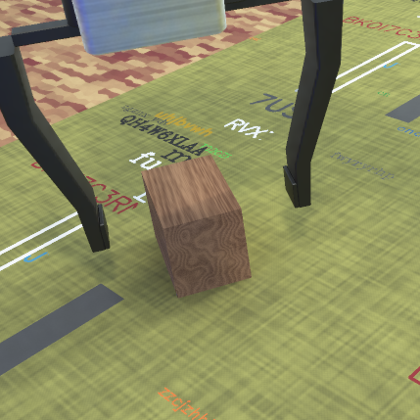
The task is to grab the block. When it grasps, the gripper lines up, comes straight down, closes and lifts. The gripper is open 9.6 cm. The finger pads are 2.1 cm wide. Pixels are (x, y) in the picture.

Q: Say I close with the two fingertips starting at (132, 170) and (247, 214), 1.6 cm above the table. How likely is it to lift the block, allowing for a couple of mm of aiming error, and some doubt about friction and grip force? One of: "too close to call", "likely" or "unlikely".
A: unlikely
